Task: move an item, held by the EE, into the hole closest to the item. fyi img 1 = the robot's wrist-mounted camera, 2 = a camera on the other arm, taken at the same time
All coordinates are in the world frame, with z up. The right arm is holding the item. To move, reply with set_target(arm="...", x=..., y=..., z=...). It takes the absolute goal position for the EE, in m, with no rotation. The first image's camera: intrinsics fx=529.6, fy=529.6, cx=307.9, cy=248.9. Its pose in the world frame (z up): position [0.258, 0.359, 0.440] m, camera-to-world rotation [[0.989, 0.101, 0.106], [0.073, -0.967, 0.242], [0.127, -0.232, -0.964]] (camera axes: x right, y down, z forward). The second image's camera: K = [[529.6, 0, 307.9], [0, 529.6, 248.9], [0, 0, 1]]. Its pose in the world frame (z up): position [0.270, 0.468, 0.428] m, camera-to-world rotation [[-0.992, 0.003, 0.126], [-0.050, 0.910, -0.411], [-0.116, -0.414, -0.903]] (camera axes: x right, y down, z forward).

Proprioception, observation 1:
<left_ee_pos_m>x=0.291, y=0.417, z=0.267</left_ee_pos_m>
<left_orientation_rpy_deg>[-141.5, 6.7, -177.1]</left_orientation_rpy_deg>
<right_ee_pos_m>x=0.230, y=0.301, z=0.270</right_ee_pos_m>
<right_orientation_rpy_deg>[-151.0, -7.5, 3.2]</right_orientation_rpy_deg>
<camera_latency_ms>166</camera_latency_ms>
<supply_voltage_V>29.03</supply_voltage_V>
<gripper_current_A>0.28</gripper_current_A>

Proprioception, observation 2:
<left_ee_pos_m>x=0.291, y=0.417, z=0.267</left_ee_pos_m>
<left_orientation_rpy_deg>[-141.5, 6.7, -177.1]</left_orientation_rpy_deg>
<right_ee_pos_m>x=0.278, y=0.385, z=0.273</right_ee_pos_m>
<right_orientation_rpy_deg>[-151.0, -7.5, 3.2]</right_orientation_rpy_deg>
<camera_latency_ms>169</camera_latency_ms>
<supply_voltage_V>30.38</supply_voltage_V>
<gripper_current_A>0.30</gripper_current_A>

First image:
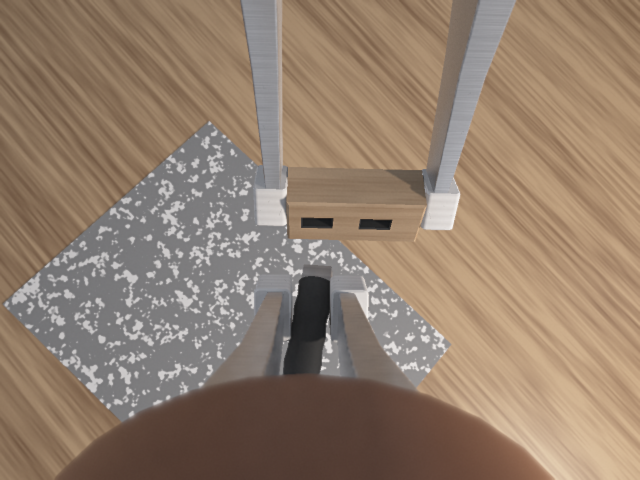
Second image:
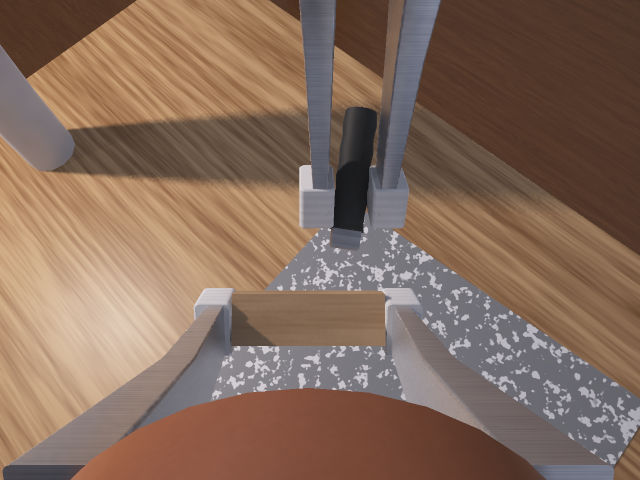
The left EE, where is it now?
x=0.291, y=0.417, z=0.267
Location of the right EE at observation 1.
x=0.230, y=0.301, z=0.270
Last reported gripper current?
0.30 A
